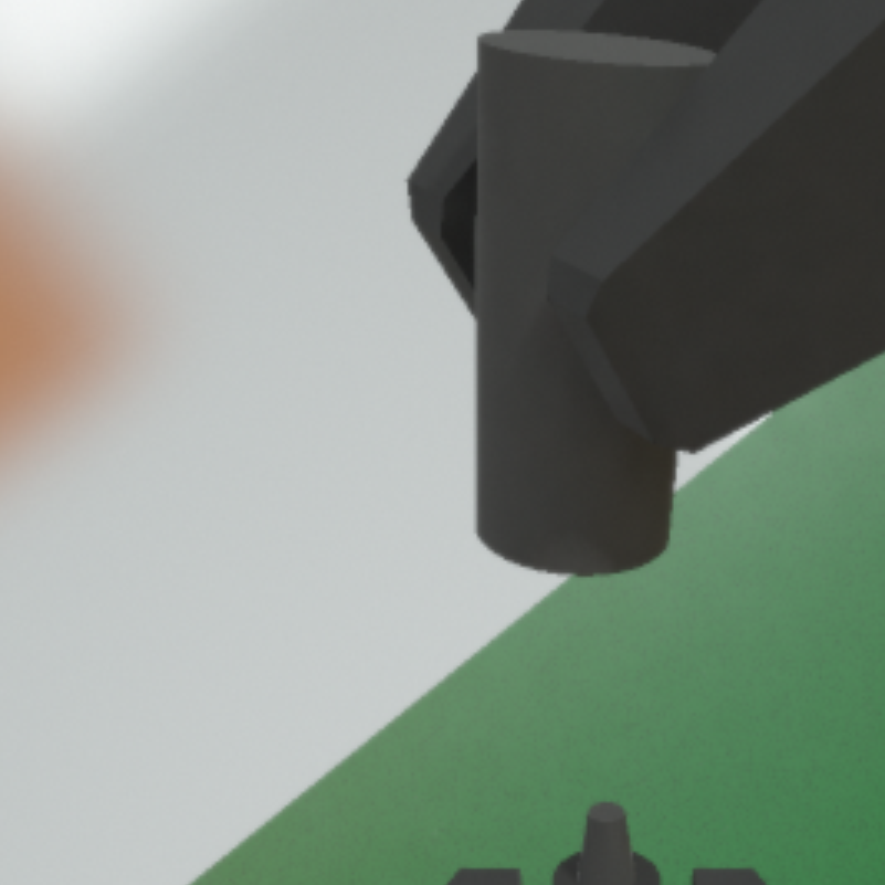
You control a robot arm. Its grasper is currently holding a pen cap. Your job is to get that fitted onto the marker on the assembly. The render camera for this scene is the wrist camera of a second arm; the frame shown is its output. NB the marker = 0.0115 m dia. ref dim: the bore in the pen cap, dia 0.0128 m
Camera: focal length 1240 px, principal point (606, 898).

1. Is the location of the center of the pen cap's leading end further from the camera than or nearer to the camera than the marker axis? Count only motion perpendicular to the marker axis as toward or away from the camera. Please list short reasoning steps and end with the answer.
Leading end at (572, 534), marker at (606, 811)
Gap along the axis ≈ 26.7 mm
Pushed straight on, it lands at (577, 821)
Its miss has a component of 9.8 px nearer to the camera
Scale that way ≈ 5.87 px/mm
Offset = 9.8 / 5.87 = 1.7 mm
Answer: Nearer

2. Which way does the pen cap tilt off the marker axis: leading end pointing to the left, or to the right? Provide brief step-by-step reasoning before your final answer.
Leading end at (572, 534)
30 mm back along its center line: (597, 79)
If it were straight, that would be at (564, 74)
The difference has a component of 33.0 px to the right
At about 15.78 px/mm, that's 33.0 / 15.78 = 2.1 mm
Its rear end leans asin(2.1 / 30) = 4° that way, so its leading end points to the left
Answer: Left

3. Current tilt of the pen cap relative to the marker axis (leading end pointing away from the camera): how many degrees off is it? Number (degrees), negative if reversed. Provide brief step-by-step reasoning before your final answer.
If it were straight, the pen cap would be seen about 70° from end-on
It's seen about 66° from end-on
Its rear end leans 70 - 66 = 4° nearer to the camera, so its leading end points further from the camera
Answer: 4

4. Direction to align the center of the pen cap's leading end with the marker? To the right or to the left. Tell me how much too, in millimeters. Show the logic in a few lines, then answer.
Leading end at (572, 534), marker at (606, 811)
Gap along the axis ≈ 26.7 mm
Pushed straight on, it lands at (577, 821)
Its miss has a component of 29.3 px to the left
Scale that way ≈ 10.93 px/mm
Offset = 29.3 / 10.93 = 2.7 mm
Answer: 2.7 mm right
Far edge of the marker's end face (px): (606, 801)
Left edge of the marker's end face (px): (587, 811)
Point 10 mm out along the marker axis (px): (606, 714)
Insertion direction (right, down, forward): [0.00, 0.81, 0.59]
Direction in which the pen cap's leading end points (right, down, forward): [-0.07, 0.76, 0.64]
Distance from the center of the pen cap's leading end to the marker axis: 3.2 mm
